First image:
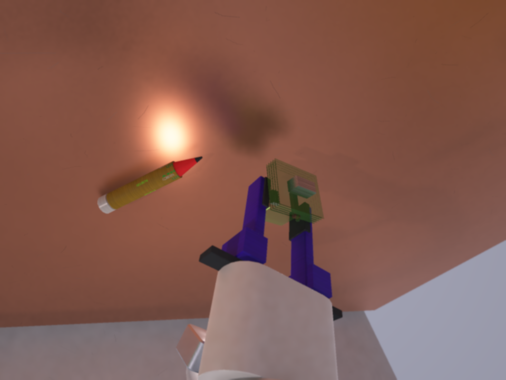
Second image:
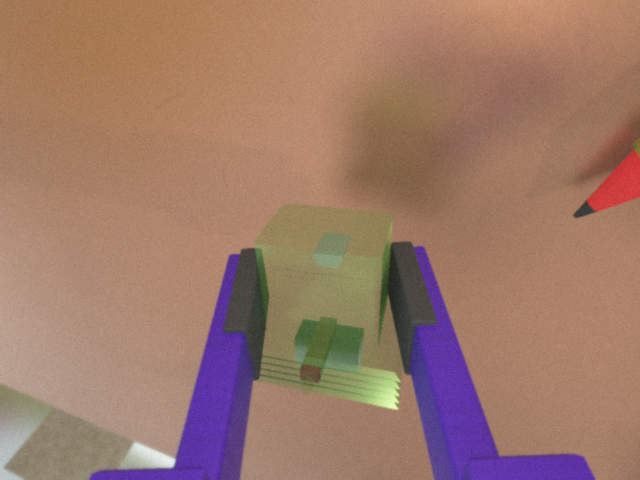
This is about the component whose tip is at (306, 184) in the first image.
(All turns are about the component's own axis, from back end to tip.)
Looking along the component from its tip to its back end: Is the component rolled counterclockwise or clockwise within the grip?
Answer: Counterclockwise
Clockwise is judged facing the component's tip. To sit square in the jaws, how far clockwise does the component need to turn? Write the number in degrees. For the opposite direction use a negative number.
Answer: 15.5
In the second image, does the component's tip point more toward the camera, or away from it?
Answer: Away
